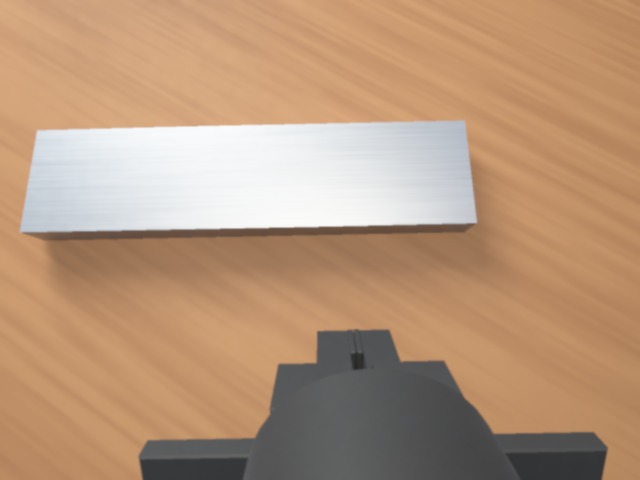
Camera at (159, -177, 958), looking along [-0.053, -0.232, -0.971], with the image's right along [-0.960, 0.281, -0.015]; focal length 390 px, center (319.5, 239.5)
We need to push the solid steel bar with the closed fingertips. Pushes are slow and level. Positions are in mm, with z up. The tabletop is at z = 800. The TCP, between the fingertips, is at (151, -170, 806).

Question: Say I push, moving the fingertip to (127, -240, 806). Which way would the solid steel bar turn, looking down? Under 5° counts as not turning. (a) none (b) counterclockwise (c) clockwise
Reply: b

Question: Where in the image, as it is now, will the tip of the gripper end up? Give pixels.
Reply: (357, 164)
